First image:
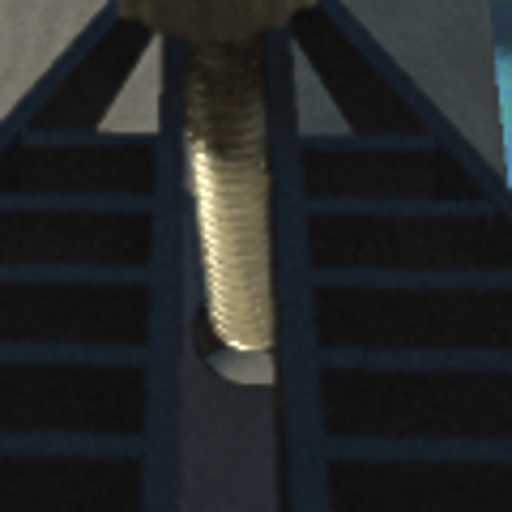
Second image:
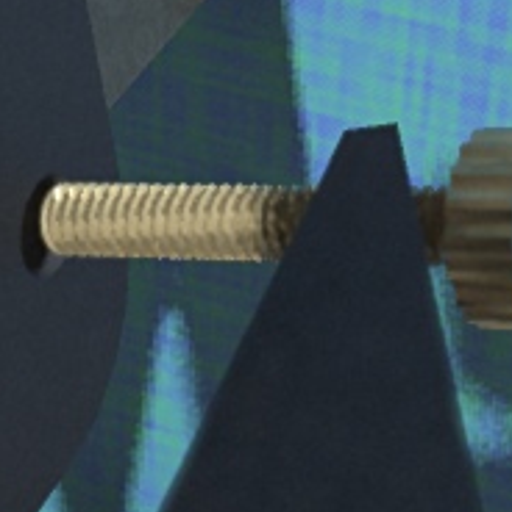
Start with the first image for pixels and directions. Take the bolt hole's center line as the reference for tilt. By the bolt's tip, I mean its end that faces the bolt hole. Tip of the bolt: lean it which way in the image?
Left
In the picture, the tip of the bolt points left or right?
right
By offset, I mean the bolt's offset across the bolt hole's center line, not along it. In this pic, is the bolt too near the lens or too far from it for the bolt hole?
Too far
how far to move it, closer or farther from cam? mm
closer, 1.1 mm
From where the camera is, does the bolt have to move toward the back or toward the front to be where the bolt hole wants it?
front
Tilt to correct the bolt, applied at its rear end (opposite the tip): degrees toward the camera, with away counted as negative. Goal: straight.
-4°
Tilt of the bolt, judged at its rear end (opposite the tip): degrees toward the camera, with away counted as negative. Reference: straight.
4°
